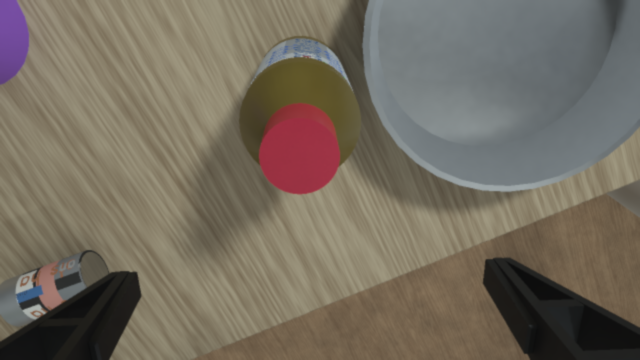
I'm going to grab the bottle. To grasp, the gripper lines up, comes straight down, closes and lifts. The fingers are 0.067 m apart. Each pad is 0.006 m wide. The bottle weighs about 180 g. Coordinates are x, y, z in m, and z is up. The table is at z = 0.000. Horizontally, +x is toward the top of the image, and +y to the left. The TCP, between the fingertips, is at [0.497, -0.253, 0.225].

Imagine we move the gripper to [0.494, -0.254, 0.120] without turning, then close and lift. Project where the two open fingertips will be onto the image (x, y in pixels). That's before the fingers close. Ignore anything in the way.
[224, 138] and [396, 132]

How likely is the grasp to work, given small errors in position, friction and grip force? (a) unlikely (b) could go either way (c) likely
c
